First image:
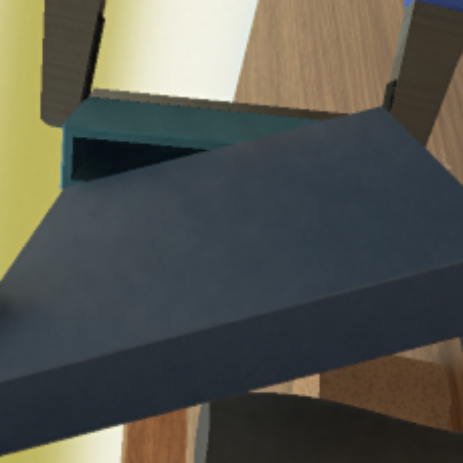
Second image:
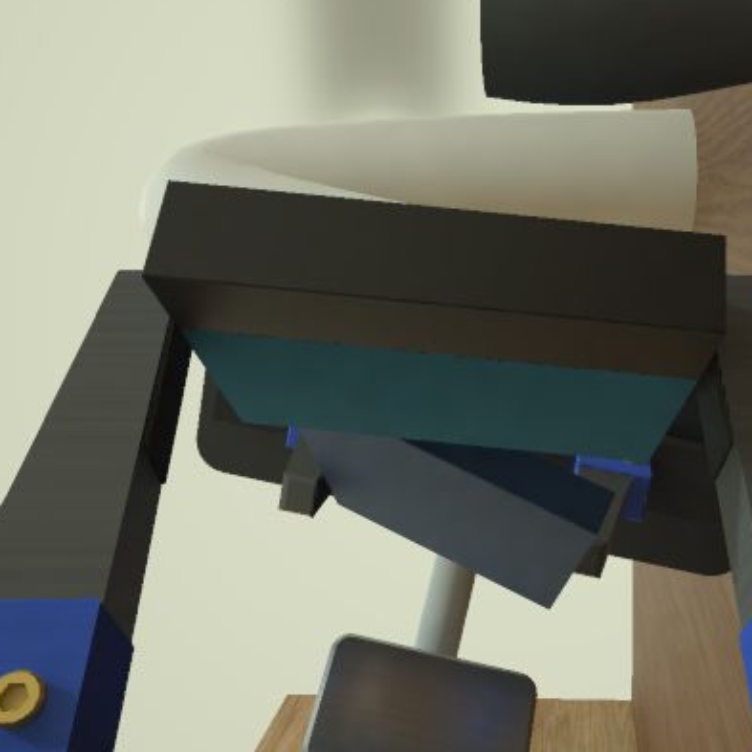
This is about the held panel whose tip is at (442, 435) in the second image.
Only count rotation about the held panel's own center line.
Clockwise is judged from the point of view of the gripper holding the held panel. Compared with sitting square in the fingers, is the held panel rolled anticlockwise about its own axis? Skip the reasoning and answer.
Yes

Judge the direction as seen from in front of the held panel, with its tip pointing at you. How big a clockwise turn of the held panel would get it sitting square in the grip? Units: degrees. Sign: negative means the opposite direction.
-14

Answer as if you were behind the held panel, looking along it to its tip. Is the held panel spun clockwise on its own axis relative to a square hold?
No
